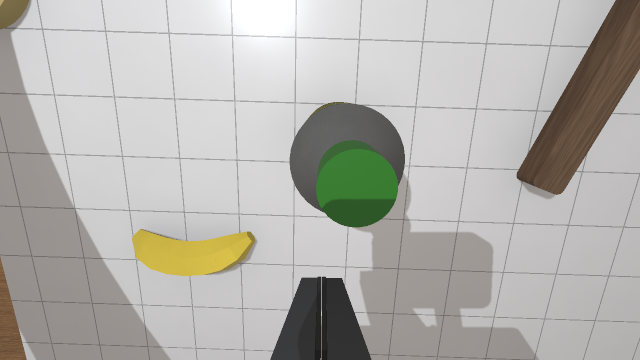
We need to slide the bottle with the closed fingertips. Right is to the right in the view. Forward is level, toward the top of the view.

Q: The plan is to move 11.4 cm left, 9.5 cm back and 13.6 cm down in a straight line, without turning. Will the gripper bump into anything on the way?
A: No
